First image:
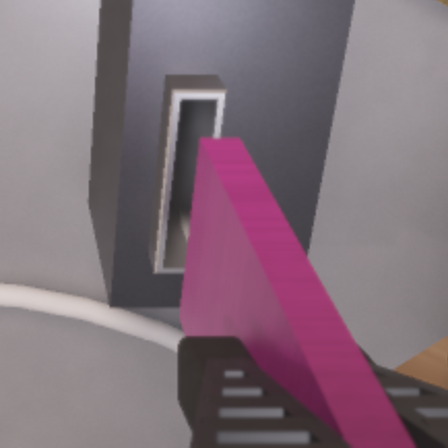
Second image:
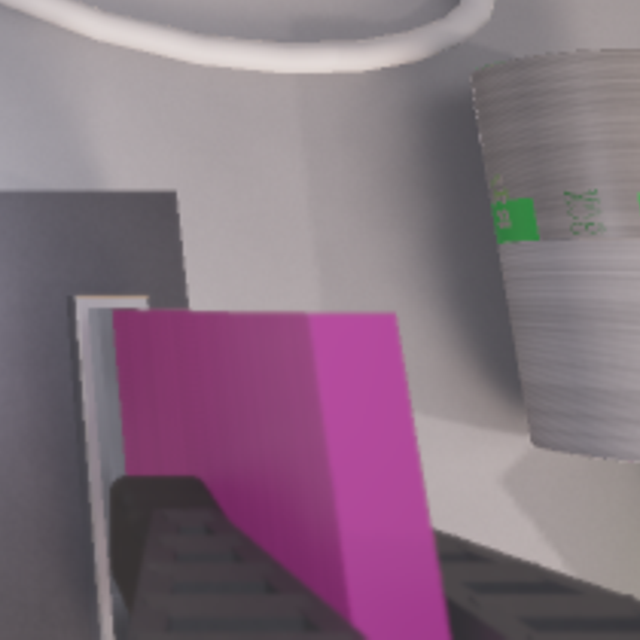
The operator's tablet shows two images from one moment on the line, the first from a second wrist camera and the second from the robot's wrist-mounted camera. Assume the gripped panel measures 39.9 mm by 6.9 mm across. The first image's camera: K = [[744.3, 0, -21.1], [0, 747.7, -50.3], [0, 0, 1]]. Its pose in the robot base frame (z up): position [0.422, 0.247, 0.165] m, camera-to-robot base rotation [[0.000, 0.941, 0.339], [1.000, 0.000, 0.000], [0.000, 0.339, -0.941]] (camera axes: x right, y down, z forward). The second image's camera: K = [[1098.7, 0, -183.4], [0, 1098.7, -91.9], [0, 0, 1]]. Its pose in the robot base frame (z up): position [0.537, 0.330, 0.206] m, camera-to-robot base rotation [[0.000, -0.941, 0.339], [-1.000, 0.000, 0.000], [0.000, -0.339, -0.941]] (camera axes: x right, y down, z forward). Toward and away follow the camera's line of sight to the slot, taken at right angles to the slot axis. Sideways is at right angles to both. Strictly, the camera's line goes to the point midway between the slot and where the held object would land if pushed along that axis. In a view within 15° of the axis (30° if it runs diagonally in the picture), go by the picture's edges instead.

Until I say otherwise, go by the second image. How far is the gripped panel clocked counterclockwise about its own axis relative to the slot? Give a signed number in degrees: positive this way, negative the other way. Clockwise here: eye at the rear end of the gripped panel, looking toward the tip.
0
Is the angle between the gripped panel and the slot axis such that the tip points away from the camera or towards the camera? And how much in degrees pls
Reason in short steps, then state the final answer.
If it were straight, the gripped panel would be seen about 17° from end-on
It's seen about 17° from end-on
Its rear end leans 17 - 17 = 0°
Answer: 0°
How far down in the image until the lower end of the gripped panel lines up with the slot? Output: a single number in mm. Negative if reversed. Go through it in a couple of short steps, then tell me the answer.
Tip at (153, 481), slot at (127, 466)
Gap along the axis ≈ 12.5 mm
Pushed straight in, it lands at (127, 467)
Its miss has a component of 0.3 px down in the image
Scale that way ≈ 7.88 px/mm
Offset = 0.3 / 7.88 = 0.0 mm
Answer: 0.0
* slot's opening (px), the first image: (189, 187)
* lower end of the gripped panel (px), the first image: (207, 231)
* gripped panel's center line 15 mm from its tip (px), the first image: (233, 294)
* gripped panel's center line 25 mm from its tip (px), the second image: (224, 517)
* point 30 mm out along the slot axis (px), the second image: (200, 505)
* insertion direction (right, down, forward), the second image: [0.00, 0.34, 0.94]
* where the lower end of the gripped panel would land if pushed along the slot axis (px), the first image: (189, 187)
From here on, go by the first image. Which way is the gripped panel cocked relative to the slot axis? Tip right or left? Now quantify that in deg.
0°
